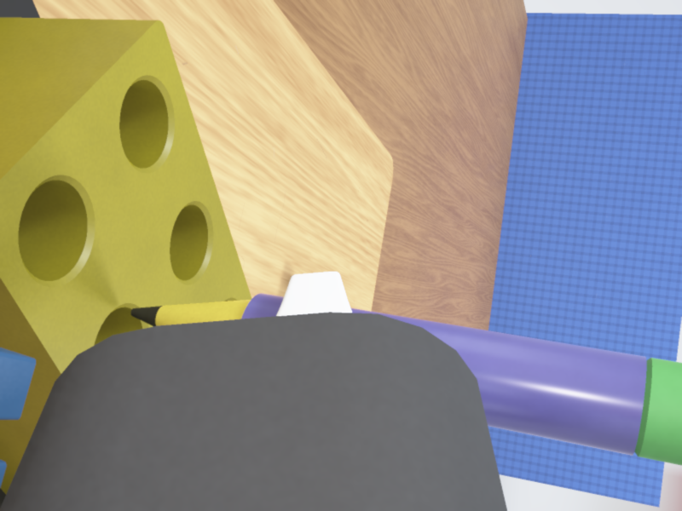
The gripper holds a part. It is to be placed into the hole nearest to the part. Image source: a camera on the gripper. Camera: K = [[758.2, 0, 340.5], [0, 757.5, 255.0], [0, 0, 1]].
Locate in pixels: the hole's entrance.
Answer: (122, 351)

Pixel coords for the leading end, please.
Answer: (133, 312)

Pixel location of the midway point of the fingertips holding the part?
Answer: (323, 333)

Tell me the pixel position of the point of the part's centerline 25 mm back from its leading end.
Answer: (227, 329)

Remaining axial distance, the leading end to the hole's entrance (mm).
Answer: 3 mm

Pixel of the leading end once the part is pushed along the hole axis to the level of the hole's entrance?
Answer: (121, 310)

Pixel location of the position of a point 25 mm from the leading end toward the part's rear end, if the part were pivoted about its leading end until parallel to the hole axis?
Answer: (227, 327)

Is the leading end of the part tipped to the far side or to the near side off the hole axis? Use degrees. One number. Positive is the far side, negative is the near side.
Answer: -1

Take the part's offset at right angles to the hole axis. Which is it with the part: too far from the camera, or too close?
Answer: Too close to the camera, 4 mm.

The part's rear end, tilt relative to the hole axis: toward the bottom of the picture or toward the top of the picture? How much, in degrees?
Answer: 1° down
